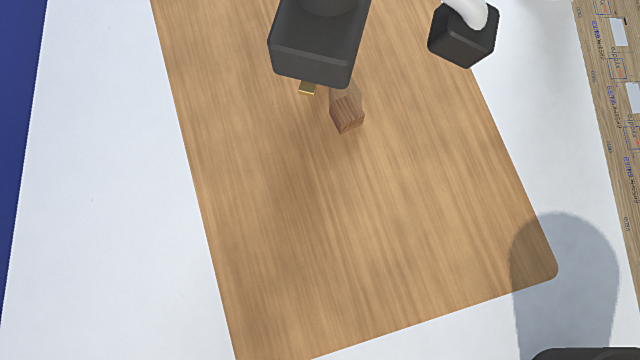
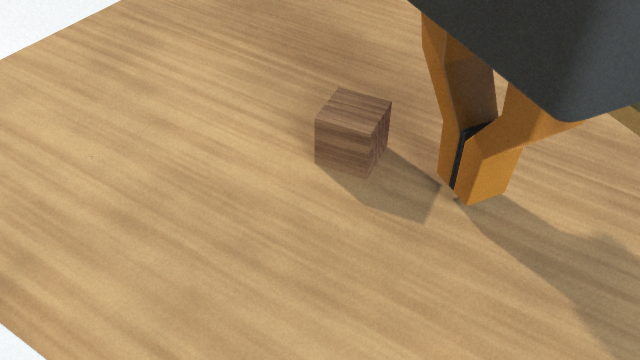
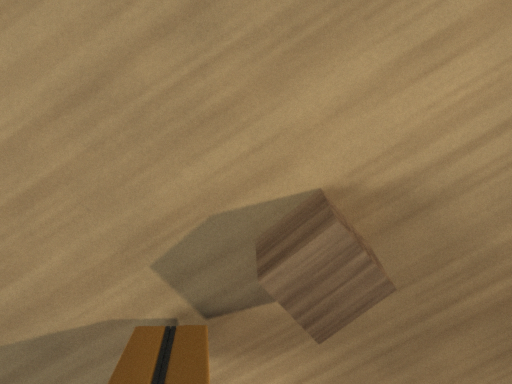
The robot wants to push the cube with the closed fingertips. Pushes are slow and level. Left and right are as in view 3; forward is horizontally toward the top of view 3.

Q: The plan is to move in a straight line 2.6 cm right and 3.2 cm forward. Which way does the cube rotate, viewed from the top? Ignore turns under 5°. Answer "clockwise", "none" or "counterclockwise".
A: clockwise
